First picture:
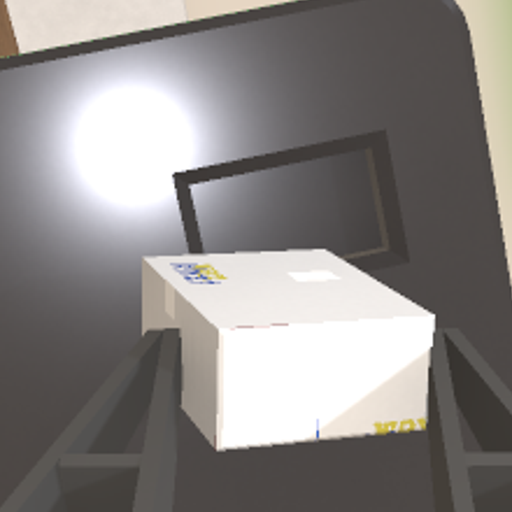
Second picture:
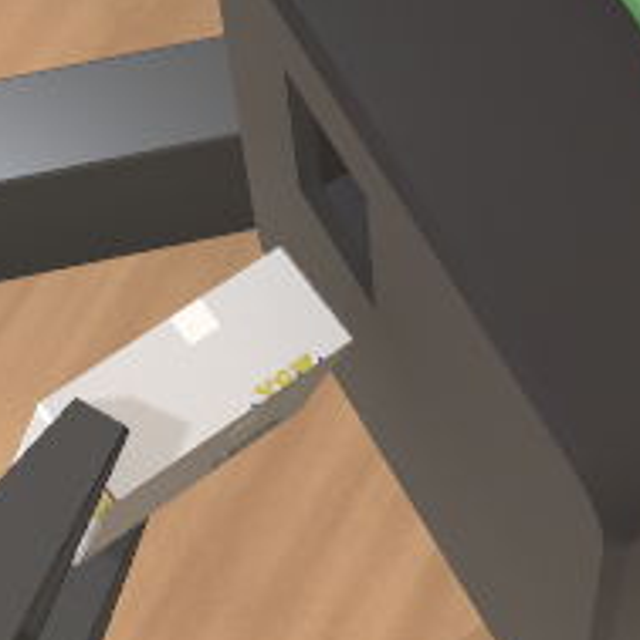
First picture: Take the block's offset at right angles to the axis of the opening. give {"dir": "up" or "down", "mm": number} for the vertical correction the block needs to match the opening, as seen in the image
{"dir": "up", "mm": 9.4}

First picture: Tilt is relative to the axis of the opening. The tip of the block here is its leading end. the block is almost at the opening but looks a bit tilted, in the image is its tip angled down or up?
its tip is angled up.

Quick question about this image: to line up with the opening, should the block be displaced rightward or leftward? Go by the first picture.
It should be displaced rightward.

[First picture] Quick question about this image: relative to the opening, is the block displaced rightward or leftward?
It's displaced leftward.

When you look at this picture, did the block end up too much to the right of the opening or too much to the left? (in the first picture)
left

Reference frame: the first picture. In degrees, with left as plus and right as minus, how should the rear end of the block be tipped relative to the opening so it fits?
+13°

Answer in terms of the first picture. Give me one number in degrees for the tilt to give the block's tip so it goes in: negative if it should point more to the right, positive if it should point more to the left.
-13°

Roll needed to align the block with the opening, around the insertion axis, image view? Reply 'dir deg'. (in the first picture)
ccw 12

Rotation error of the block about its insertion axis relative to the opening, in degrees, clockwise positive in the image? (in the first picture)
+12
